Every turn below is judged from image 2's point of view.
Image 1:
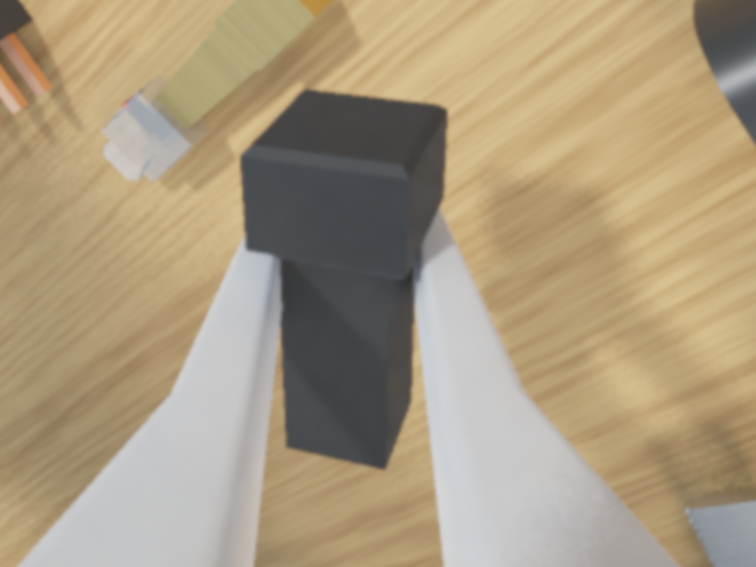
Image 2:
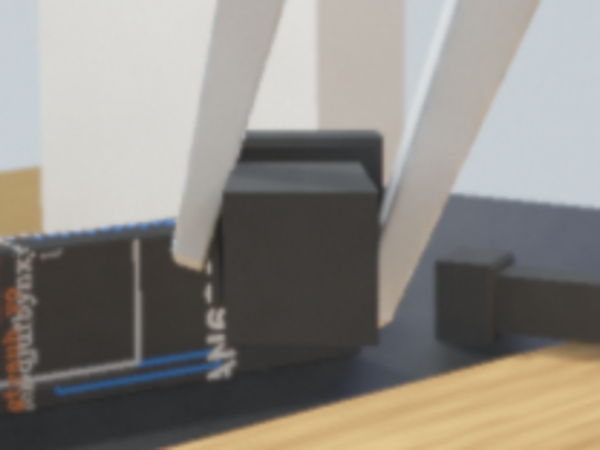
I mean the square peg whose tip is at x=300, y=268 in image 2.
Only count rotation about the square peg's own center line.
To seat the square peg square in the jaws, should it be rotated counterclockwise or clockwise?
clockwise

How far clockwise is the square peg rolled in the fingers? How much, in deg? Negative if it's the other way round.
-17.6
